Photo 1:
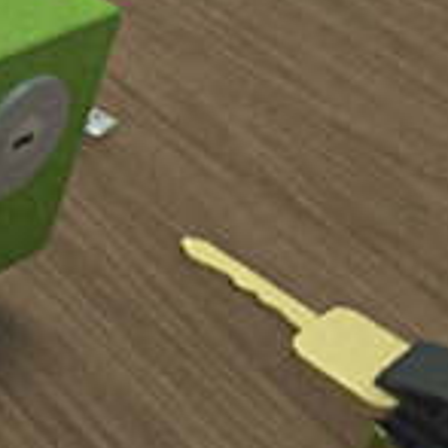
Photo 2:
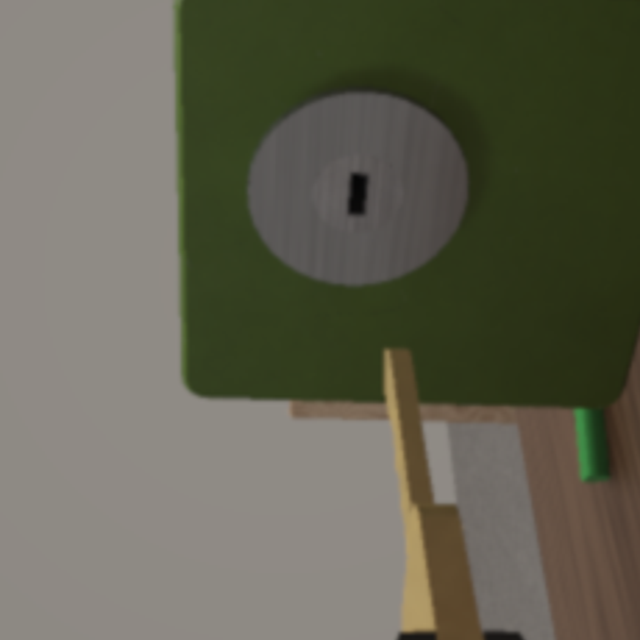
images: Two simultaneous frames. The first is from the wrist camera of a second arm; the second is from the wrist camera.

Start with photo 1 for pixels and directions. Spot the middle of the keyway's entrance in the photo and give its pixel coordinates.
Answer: (22, 141)
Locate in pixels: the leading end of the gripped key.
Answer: (182, 243)
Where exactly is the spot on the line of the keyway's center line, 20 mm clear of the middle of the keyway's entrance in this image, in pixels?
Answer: (99, 191)
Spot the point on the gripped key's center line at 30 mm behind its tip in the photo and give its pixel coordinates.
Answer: (323, 337)
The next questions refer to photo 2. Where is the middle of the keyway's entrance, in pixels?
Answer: (357, 194)
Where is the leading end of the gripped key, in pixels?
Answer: (395, 356)
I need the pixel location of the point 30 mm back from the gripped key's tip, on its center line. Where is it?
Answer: (428, 590)
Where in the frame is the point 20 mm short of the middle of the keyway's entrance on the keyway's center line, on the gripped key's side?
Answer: (367, 277)
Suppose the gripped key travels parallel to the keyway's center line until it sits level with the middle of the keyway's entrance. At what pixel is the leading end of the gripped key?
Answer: (370, 176)
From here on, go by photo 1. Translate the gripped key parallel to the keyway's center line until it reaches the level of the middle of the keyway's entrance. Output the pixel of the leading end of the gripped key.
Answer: (29, 142)
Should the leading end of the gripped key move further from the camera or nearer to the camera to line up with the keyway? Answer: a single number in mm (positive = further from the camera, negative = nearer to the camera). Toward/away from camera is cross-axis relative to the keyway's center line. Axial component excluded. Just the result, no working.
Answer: -3.1
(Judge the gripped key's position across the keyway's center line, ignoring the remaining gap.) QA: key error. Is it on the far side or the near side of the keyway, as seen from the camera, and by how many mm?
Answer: Far side, 3.1 mm
